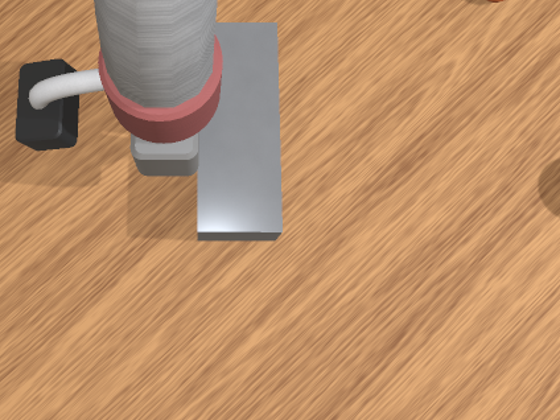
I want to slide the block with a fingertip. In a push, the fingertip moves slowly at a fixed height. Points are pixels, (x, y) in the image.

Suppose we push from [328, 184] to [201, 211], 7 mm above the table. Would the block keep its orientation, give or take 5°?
No.
